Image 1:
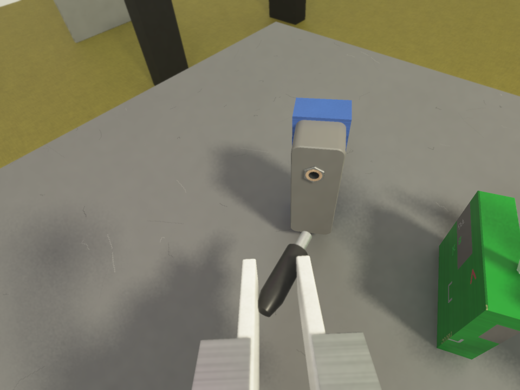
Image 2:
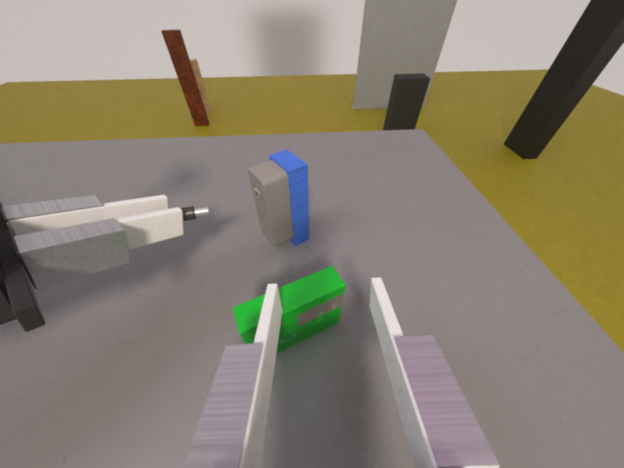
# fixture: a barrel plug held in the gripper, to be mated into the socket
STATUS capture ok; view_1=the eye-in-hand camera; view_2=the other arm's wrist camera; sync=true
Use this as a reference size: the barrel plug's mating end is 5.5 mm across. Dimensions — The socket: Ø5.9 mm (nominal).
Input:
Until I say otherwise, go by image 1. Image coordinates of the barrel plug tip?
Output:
(307, 233)
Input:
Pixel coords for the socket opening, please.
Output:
(313, 175)
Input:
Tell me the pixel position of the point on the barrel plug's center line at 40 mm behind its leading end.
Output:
(266, 306)
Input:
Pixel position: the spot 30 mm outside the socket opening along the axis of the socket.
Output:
(309, 218)
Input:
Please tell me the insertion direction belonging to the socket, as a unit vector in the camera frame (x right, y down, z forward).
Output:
[0.18, -0.76, 0.62]
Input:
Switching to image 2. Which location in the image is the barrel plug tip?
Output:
(209, 210)
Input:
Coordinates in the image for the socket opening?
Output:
(256, 193)
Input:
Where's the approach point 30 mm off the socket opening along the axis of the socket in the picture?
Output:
(223, 207)
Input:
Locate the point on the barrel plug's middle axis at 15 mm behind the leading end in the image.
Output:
(188, 213)
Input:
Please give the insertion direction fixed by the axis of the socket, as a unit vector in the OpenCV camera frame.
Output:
[0.81, -0.43, 0.40]
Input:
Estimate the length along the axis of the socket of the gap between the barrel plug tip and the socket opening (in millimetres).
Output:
40.5 mm
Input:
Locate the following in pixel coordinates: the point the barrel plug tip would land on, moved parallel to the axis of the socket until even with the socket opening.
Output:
(256, 191)
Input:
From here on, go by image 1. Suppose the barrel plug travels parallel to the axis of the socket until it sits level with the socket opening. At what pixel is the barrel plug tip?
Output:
(314, 172)
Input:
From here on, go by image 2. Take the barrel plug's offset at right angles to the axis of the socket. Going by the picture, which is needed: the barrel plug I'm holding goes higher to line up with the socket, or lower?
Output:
lower
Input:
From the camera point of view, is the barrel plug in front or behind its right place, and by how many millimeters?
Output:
In front, 1.4 mm
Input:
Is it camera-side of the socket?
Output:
Yes.
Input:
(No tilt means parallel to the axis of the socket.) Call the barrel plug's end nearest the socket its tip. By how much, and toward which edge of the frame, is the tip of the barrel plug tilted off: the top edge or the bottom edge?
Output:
14° toward the bottom edge
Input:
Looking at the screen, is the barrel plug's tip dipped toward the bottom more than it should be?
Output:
Yes
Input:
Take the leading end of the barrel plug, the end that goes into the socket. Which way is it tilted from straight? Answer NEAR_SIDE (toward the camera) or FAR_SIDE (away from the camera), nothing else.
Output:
NEAR_SIDE
